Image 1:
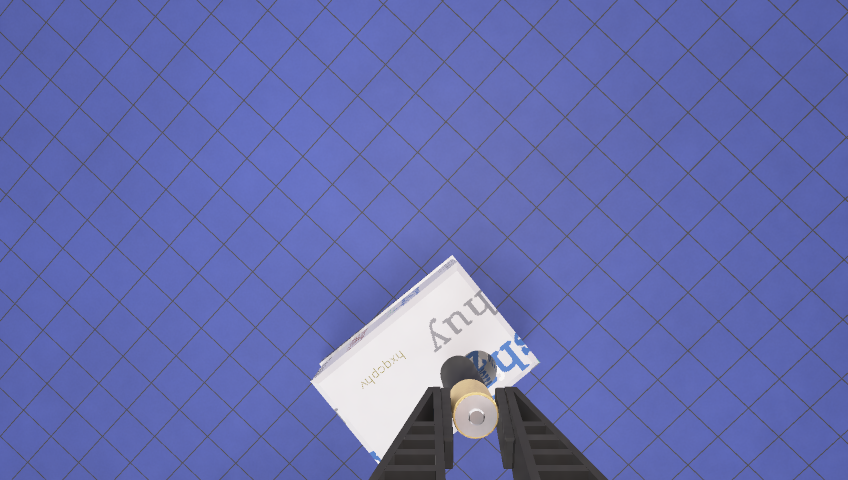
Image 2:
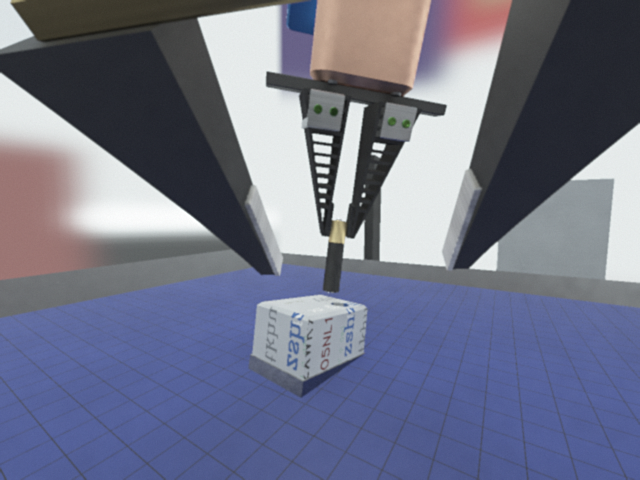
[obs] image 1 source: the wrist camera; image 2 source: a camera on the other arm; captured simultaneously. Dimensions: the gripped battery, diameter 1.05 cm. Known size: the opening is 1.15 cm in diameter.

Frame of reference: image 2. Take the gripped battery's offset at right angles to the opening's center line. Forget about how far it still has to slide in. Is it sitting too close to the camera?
Yes

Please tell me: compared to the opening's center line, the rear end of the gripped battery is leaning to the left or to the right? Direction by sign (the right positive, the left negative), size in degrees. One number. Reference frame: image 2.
1
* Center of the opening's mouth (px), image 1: (477, 369)
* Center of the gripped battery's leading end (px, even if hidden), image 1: (458, 373)
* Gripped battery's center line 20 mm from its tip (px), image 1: (465, 390)
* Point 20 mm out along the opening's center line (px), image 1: (485, 383)
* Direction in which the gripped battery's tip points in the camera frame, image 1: [-0.04, -0.02, 1.00]
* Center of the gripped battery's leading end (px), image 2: (330, 291)
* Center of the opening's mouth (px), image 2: (339, 304)
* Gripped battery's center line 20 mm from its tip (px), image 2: (334, 259)
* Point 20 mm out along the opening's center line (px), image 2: (342, 272)
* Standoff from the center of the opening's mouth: 8 mm
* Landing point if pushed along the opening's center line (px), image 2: (329, 303)
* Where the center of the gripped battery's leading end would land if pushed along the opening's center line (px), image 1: (456, 368)

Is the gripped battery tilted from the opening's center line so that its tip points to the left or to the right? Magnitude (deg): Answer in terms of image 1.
1 degree left
